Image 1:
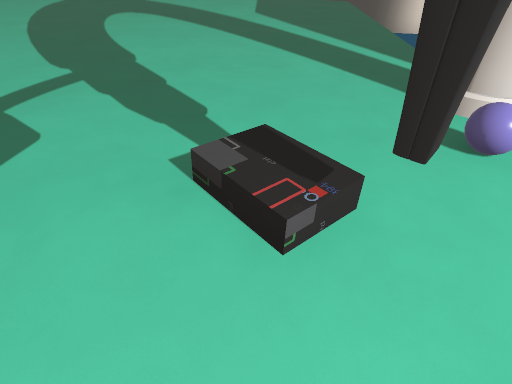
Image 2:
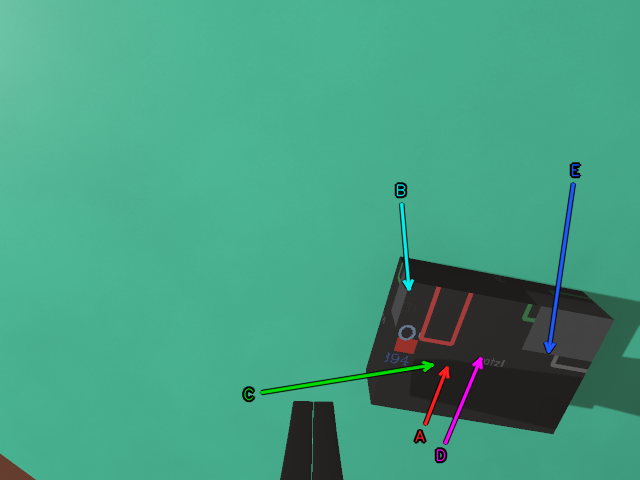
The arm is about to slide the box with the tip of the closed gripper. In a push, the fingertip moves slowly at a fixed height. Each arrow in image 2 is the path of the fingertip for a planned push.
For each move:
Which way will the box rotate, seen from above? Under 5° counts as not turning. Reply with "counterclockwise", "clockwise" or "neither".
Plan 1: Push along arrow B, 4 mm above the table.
counterclockwise
